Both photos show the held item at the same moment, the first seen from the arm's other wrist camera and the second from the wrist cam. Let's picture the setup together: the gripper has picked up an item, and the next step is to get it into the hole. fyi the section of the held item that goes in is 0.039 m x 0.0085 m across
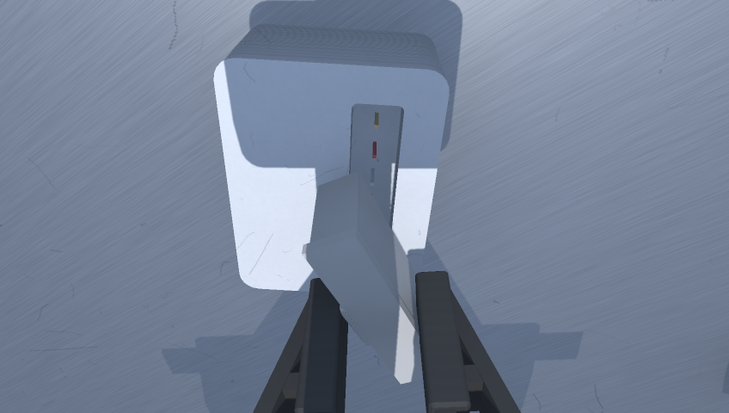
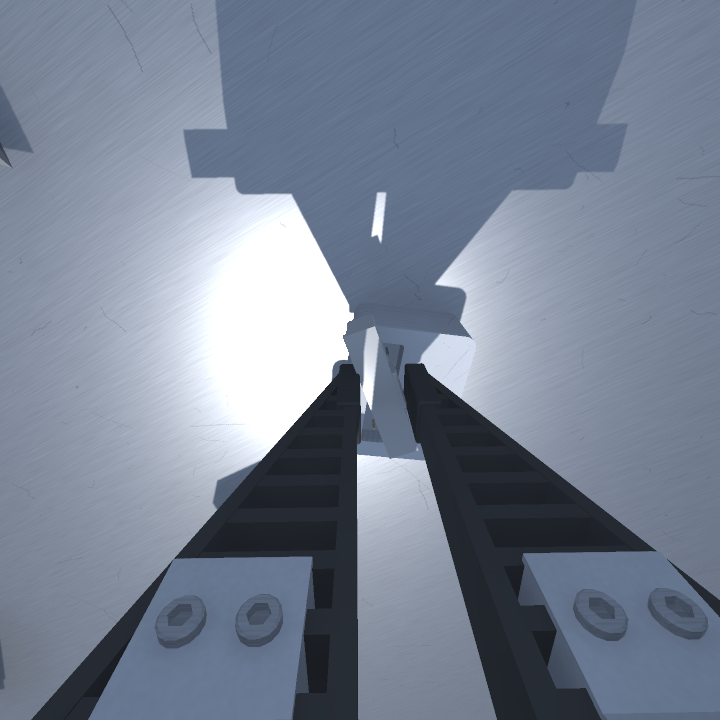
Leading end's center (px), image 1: (380, 249)
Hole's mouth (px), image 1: (371, 201)
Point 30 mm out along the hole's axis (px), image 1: (367, 319)
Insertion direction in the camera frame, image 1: [0.03, -0.56, 0.83]
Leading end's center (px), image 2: (379, 372)
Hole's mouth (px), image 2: (381, 396)
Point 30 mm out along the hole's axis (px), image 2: (389, 455)
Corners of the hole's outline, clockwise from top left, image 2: (376, 342), (404, 345), (384, 443), (360, 440)
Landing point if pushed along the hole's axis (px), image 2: (378, 369)
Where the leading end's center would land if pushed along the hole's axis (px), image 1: (380, 242)
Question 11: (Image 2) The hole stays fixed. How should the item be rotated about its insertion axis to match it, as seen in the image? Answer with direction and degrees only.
clockwise 27 degrees
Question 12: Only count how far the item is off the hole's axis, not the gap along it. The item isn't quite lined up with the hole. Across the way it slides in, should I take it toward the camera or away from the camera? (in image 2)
away
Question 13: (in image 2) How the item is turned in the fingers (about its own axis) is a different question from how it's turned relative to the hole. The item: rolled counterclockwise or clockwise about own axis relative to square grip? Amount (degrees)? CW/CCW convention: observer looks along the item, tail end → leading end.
19° counterclockwise
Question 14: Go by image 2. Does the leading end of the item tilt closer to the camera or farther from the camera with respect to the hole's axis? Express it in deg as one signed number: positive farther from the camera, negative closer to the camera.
6
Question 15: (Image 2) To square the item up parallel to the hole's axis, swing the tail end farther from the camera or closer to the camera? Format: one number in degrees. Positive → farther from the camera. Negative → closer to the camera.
6
